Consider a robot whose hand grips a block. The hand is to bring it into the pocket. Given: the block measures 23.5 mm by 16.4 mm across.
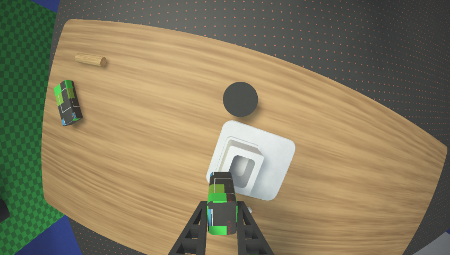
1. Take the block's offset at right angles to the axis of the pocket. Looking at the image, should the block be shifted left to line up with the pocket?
No
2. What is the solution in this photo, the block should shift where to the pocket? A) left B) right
B
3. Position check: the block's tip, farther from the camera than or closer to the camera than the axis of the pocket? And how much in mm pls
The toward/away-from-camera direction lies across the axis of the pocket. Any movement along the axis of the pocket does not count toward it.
9.1 mm farther
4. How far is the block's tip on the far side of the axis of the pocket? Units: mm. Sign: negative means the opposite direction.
9.1
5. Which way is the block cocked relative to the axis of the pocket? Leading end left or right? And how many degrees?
1.5 degrees left
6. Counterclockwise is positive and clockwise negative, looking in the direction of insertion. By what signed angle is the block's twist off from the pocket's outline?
+18.5°
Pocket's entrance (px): (240,172)
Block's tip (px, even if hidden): (221,185)
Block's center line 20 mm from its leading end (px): (221,198)
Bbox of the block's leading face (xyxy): [210, 172, 231, 198]
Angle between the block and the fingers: 17.7 degrees
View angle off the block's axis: 24.7 degrees
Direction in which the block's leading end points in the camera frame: [-0.03, -0.13, 0.99]
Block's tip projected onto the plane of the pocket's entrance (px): (221,184)
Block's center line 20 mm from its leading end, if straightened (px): (220,197)
